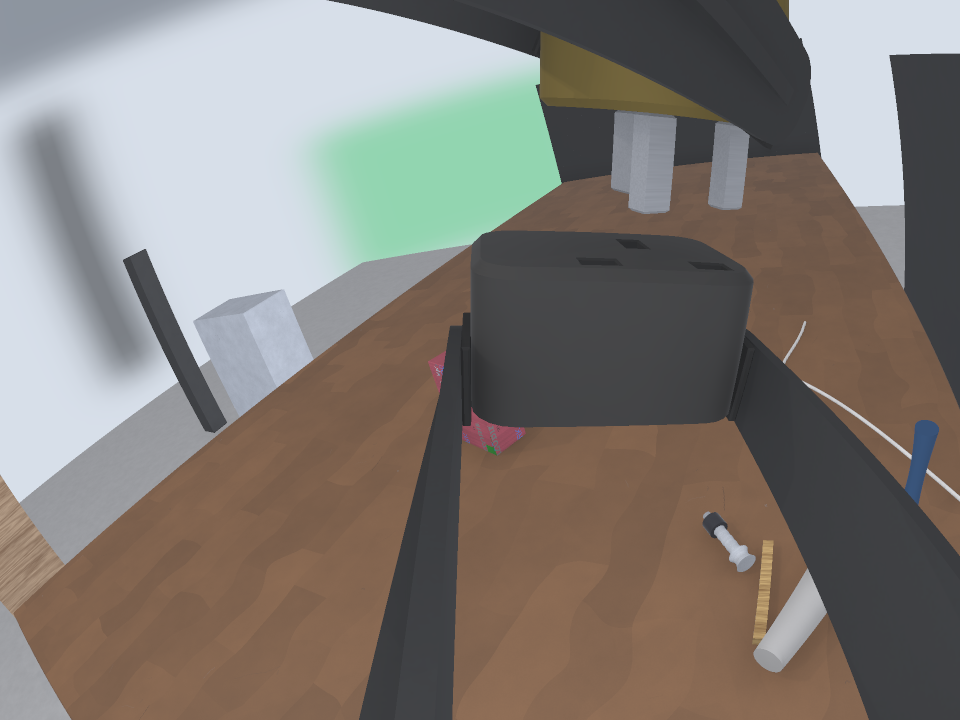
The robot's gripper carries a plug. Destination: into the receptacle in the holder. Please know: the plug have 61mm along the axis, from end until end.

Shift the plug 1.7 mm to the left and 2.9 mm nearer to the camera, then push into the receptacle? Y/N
No. Tilt the plug's rear end 3° further from the camera, pivoting on its tip. Roll it 27° clockwise, as seen from its rear end. Then make that move, and guide it straight in.
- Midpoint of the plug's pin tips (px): (654, 199)
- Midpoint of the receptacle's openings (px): (642, 251)
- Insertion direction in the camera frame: [0.00, 0.91, 0.41]
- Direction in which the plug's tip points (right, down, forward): [0.00, 0.89, 0.46]
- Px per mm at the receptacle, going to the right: 4.9
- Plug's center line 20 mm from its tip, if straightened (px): (659, 100)
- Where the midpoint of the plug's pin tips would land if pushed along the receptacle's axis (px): (650, 249)
